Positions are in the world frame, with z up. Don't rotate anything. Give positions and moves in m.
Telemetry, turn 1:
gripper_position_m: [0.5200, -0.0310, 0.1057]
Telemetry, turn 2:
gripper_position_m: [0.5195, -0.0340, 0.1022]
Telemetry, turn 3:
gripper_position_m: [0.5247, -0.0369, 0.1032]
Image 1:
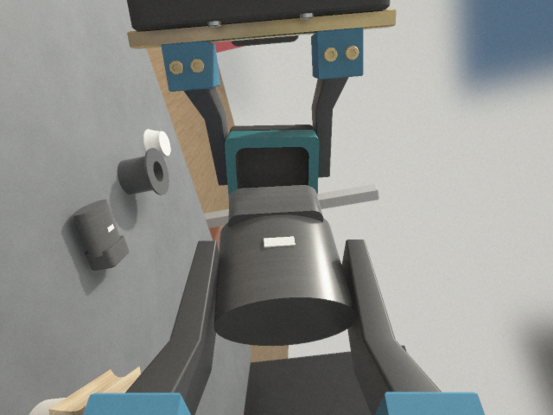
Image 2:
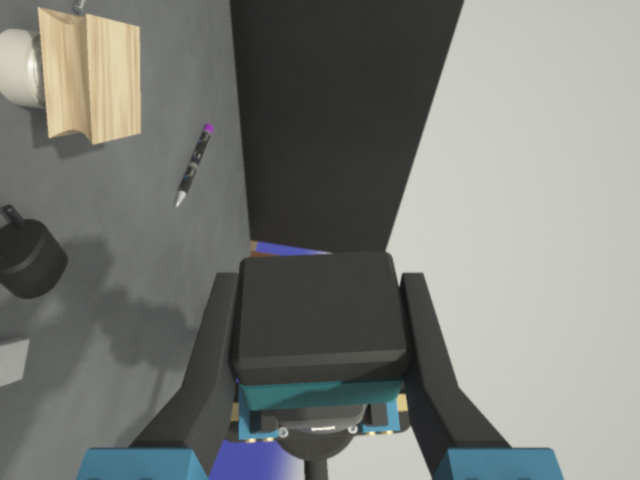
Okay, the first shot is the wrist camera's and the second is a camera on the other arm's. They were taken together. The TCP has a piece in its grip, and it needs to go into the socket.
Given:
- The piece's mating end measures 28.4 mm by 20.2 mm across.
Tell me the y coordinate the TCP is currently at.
-0.0369

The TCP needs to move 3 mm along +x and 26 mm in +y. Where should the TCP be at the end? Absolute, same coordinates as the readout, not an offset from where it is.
[0.5277, -0.0109, 0.1032]
